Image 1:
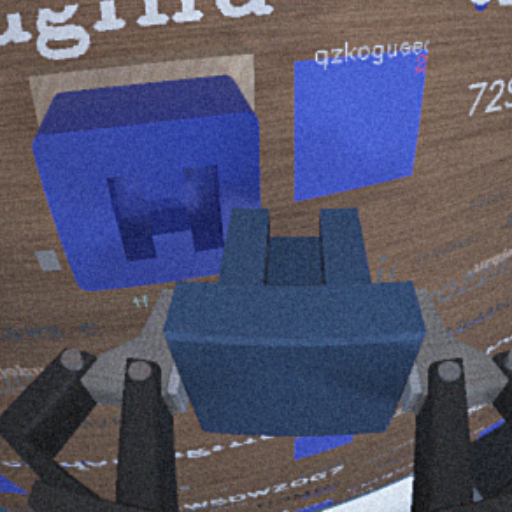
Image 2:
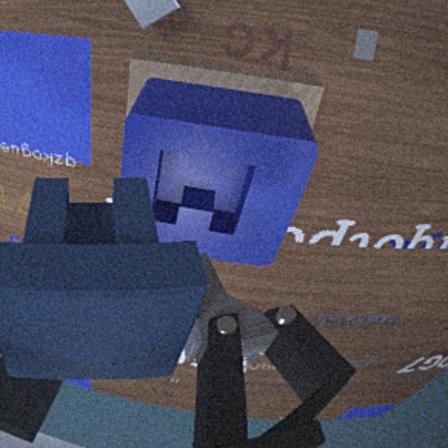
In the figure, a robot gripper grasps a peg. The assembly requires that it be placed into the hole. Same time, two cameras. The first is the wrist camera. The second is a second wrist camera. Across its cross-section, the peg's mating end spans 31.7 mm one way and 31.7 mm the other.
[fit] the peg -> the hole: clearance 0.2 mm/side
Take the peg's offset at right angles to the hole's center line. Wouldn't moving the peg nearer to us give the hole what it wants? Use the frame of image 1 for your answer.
Yes
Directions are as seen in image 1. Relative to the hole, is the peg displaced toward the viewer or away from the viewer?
Away from the viewer
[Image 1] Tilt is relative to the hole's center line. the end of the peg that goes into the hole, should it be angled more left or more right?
left
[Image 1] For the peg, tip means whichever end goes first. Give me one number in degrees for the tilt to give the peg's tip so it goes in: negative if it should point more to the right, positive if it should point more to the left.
+19°
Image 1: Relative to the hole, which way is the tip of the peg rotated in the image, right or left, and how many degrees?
Right, 19 degrees
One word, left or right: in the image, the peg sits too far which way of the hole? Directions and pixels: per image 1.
right
